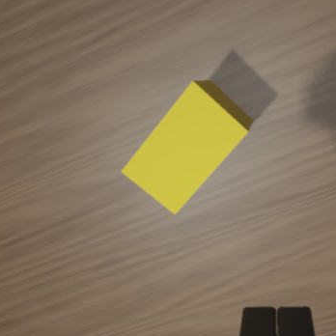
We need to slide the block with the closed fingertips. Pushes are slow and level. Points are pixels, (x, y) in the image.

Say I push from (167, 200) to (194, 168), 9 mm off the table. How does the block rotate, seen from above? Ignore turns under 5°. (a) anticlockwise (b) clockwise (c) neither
a
